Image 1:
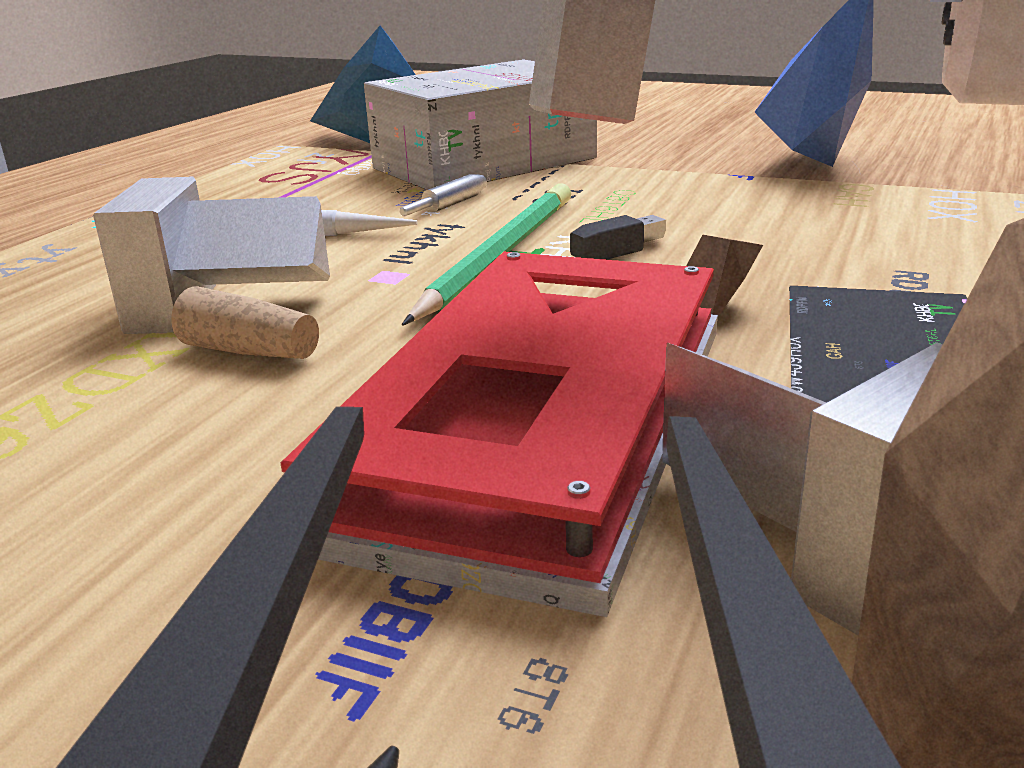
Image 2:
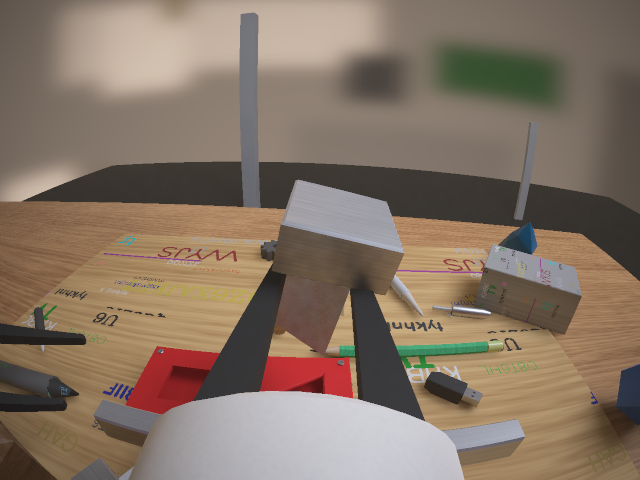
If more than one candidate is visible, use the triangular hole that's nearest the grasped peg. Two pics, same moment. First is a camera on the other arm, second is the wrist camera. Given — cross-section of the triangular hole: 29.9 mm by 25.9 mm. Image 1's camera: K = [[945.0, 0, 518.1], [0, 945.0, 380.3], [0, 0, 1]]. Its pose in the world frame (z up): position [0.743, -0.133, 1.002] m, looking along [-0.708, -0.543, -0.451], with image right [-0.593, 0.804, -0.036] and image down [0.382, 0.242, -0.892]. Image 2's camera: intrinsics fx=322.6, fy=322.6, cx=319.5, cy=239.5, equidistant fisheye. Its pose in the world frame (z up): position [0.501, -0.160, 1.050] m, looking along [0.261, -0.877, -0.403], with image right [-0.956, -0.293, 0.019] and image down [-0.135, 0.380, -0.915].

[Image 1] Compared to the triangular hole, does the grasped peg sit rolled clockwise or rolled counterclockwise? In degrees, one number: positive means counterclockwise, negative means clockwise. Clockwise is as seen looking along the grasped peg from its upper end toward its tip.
-2
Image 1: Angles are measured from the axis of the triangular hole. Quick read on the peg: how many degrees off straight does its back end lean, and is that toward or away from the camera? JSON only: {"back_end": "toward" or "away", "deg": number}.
{"back_end": "away", "deg": 10}
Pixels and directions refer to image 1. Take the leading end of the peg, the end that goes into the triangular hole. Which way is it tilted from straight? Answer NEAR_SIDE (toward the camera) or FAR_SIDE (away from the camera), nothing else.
NEAR_SIDE
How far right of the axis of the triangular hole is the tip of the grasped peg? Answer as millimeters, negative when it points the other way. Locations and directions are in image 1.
0.1
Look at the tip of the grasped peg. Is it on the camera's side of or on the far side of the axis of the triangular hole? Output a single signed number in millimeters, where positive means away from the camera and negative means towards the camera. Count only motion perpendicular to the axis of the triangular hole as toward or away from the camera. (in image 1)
-0.2
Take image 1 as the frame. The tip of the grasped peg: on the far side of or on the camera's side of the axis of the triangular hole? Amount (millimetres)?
camera's side, 0.2 mm
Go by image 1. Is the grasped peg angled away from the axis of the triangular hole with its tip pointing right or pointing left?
left
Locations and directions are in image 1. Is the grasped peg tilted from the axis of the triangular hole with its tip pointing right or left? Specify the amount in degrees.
left, 10 deg
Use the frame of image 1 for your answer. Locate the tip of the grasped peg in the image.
[570, 116]
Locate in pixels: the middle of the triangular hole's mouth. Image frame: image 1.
[571, 288]
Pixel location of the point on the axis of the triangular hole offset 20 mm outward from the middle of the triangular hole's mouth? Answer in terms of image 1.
[571, 218]
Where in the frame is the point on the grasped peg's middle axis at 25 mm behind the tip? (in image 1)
[586, 11]
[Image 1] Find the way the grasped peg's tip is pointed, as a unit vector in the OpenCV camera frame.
[-0.14, 0.95, 0.29]
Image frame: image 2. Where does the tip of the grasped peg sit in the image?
[306, 330]
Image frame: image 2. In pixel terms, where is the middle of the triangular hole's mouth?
[307, 393]
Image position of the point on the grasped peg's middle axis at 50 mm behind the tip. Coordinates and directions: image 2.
[334, 239]
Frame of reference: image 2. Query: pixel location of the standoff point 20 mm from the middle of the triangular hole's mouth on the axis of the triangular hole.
[307, 369]
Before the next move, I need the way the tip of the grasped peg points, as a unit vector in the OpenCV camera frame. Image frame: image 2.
[-0.24, 0.84, 0.49]
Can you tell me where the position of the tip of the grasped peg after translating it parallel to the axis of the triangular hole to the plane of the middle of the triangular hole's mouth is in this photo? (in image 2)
[307, 393]
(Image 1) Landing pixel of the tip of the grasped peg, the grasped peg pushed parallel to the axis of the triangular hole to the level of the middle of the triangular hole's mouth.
[572, 288]
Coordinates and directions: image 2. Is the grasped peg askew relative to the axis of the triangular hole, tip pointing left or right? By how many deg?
left, 12 deg
